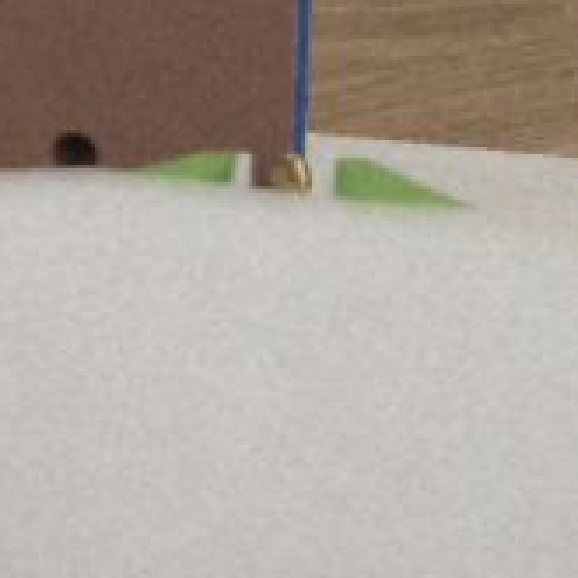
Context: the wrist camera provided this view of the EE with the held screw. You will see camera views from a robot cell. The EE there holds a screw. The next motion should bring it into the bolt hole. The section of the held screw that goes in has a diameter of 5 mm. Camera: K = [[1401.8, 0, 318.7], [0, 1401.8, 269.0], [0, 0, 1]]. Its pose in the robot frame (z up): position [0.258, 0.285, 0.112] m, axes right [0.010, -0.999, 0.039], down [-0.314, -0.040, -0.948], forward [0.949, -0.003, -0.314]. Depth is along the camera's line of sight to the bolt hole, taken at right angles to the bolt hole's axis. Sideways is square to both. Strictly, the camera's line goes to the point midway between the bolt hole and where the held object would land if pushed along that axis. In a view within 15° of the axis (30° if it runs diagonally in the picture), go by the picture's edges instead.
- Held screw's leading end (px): (291, 173)
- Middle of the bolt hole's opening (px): (73, 155)
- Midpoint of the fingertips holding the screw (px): (285, 228)
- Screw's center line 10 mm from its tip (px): (288, 195)
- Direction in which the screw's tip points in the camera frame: [0.01, -0.31, 0.95]
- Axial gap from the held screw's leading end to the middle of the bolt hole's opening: 0 mm
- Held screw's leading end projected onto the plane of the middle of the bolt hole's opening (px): (291, 173)

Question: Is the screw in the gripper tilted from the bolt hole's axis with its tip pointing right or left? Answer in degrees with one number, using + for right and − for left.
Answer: 0

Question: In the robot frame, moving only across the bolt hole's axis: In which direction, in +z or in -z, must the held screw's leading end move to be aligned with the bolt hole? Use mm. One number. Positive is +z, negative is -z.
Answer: +1

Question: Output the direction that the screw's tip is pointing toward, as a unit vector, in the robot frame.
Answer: [1.00, 0.00, 0.00]

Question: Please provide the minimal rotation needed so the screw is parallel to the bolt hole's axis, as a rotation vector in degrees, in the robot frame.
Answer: [0, 0, 0]

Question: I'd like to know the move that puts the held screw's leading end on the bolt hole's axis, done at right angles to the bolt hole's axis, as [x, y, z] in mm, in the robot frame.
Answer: [0.0, 26.1, 1.1]

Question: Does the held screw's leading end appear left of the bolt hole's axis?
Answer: No

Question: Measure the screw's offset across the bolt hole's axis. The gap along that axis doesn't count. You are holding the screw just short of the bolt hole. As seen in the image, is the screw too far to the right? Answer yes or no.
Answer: Yes

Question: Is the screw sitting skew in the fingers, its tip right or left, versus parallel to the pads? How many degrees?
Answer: 0 degrees
